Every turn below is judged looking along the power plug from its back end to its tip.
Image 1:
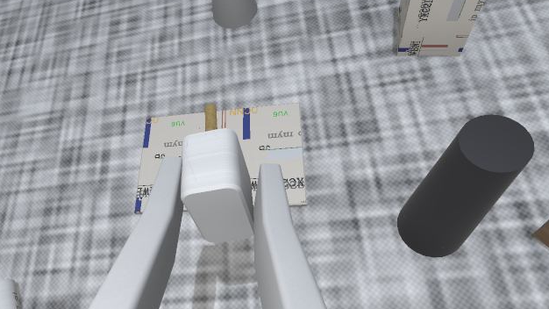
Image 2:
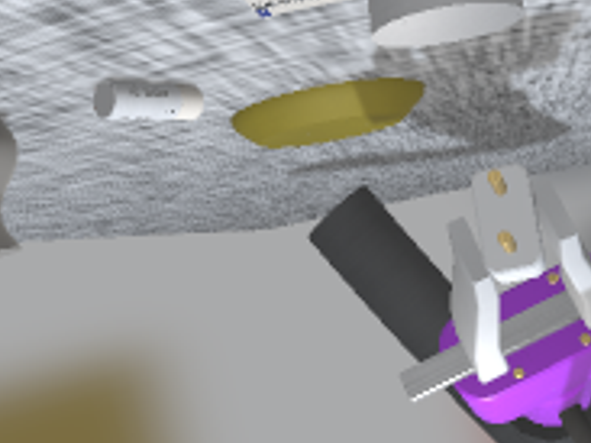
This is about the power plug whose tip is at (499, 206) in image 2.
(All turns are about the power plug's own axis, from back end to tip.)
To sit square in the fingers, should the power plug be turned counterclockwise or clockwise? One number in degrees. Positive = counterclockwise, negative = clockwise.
-16
